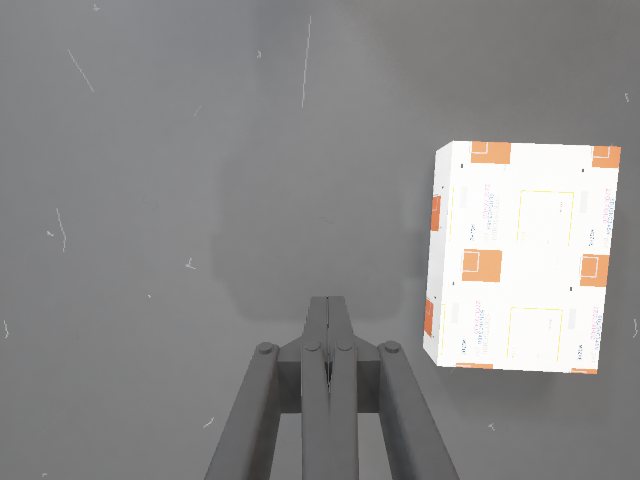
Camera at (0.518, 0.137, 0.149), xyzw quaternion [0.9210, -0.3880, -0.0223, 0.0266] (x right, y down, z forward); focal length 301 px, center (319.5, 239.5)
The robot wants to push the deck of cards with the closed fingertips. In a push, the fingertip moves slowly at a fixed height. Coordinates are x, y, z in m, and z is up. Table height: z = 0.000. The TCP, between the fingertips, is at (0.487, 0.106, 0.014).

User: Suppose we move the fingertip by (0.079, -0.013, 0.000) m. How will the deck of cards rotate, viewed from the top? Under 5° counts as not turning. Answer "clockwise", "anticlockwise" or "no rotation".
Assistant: clockwise

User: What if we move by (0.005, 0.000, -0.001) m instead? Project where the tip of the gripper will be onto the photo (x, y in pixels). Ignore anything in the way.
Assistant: (335, 307)
